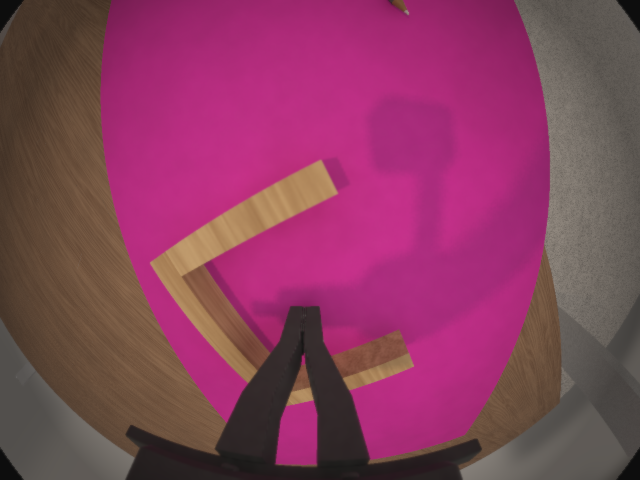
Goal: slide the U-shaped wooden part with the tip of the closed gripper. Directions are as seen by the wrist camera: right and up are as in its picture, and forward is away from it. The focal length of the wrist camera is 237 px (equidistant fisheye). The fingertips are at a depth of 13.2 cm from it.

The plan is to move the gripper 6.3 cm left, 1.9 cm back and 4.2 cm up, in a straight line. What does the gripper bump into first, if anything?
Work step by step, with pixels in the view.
Path of the gripper's tip: [305, 318] to [185, 246]
Height above the table: 0.6 cm to 1.1 cm
After 5.3 cm, a finger hits the U-shaped wooden part at [195, 267].
Answer: The U-shaped wooden part

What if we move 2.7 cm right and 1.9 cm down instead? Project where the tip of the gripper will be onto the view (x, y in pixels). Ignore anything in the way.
[350, 347]
